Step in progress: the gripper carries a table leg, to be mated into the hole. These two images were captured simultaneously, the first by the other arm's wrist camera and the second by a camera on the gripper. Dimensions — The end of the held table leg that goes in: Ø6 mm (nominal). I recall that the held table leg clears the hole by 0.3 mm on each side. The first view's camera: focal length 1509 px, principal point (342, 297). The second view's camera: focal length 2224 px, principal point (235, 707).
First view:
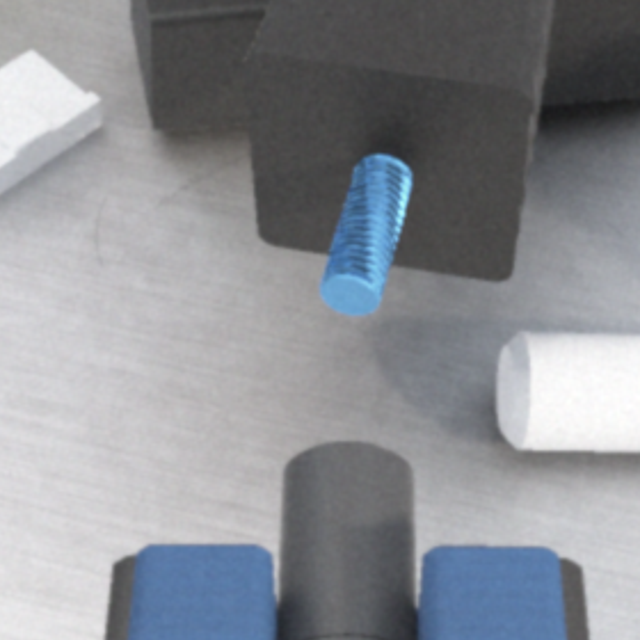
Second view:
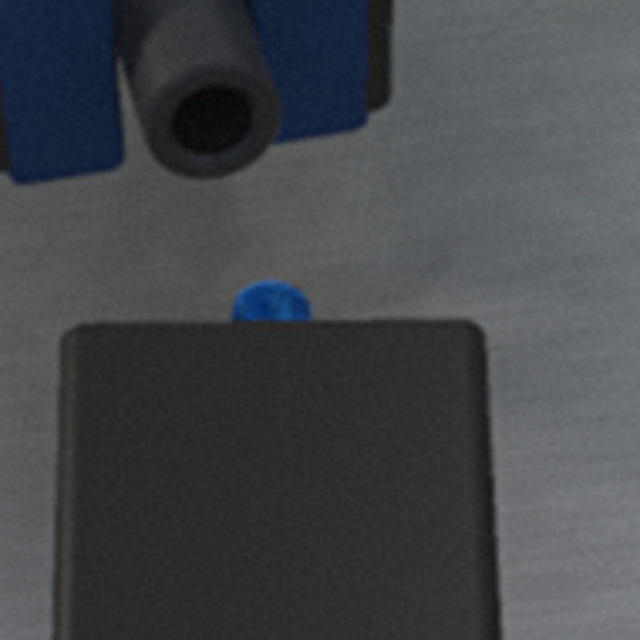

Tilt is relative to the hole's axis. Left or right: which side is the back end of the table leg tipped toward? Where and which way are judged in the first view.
Right
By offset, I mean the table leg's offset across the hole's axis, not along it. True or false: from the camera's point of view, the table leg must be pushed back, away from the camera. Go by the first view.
False
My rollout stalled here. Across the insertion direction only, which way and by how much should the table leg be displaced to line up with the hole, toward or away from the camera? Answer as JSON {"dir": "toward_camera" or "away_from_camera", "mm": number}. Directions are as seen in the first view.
{"dir": "toward_camera", "mm": 1.7}
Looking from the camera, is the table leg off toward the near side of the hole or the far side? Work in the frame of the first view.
Far side
